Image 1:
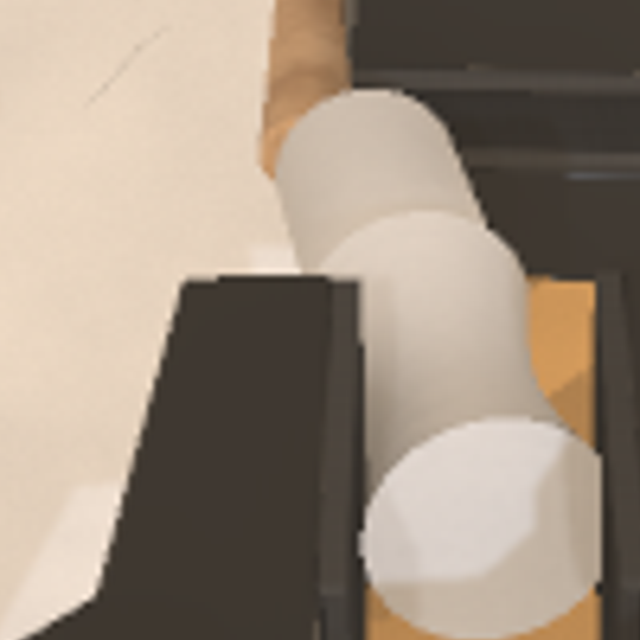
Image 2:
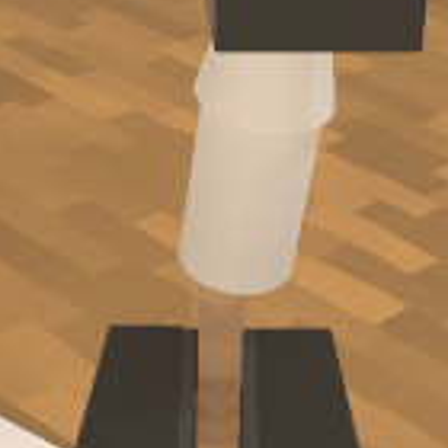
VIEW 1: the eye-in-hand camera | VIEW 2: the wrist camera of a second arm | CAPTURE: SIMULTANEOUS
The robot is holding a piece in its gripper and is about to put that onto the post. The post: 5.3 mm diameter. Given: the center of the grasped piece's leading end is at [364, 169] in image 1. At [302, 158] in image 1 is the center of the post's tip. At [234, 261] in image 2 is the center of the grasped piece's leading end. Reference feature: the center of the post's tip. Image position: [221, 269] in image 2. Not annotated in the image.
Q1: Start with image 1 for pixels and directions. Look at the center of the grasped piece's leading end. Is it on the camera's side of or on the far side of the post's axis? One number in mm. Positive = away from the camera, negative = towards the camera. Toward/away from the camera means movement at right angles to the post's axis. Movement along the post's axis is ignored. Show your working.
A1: Image 1: leading end at [364, 169], post at [302, 158]
Image 2: leading end at [234, 261], post at [221, 269]
Let g be the gap along the axis, d the offset away from image 1's camera, and s the offset to the right in image 1
s ≈ 3.7 mm
In image 1 it looks 0.4 mm out along the axis: 0.53 g + 0.85 d - 0.02 s = 0.4
In image 2 it looks 0.8 mm out along the axis: 0.89 g - 0.47 s = 0.8
Solving: g = 2.9 mm, d = -1.2 mm
Answer: -1.2

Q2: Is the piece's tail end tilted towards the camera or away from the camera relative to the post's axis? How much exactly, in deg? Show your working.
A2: Leading end at [364, 169]
30 mm back along its center line: [455, 426]
If it were straight, that would be at [351, 487]
The difference has a component of 58.2 px towards the camera
At about 15.72 px/mm, that's 58.2 / 15.72 = 3.7 mm
Its tail end leans asin(3.7 / 30) = 7° that way, so its leading end points away from the camera
Answer: Towards, 7 degrees

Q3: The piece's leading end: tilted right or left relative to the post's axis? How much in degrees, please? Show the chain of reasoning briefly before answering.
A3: Leading end at [364, 169]
30 mm back along its center line: [455, 426]
If it were straight, that would be at [351, 487]
The difference has a component of 99.0 px right
At about 19.95 px/mm, that's 99.0 / 19.95 = 5.0 mm
Its tail end leans asin(5.0 / 30) = 10° that way, so its leading end points left
Answer: Left, 10 degrees

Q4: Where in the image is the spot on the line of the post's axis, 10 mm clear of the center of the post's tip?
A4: [295, 251]

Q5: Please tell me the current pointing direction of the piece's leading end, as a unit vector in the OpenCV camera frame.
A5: [-0.16, -0.41, 0.90]

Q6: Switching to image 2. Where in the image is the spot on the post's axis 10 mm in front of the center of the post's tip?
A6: [223, 175]

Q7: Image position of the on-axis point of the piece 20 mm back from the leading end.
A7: [267, 77]

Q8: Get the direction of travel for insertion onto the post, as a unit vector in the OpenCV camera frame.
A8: [0.00, 0.89, 0.46]

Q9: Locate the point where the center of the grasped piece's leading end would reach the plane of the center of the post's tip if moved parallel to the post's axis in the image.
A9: [234, 287]

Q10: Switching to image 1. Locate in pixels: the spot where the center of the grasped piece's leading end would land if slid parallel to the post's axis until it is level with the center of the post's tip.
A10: [365, 144]
